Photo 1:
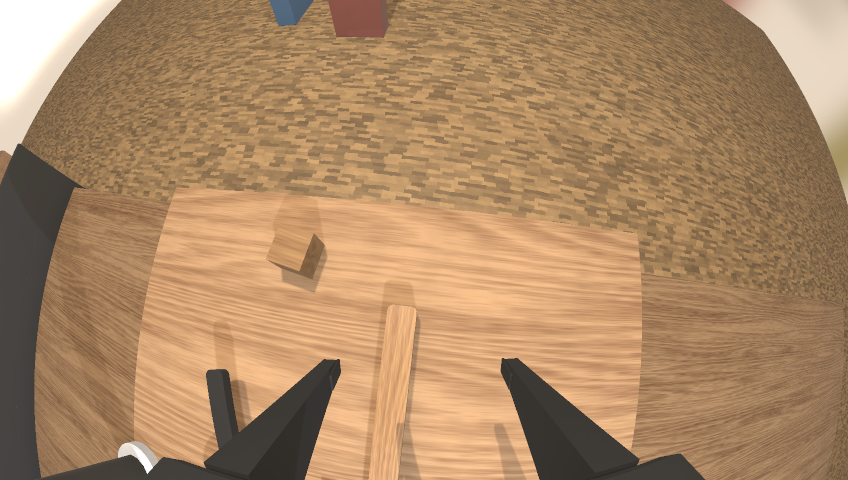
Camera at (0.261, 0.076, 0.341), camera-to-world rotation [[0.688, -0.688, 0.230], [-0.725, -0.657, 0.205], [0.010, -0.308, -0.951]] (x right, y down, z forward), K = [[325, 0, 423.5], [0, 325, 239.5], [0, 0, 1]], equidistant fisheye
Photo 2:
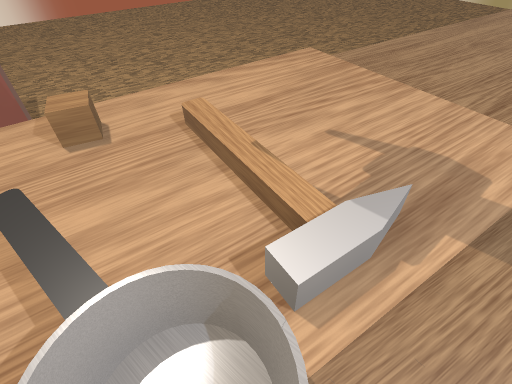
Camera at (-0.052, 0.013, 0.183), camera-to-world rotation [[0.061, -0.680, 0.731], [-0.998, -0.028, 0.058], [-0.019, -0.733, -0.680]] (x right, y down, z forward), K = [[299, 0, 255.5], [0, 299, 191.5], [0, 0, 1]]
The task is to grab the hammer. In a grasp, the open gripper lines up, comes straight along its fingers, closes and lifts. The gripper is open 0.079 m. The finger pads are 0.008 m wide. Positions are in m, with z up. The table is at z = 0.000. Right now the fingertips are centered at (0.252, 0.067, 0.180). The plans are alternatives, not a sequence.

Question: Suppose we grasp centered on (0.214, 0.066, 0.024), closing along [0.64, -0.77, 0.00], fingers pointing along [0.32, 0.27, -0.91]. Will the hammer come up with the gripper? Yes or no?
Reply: No

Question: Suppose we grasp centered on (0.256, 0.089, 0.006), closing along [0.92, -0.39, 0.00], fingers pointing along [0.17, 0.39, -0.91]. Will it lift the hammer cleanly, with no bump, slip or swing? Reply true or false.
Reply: false
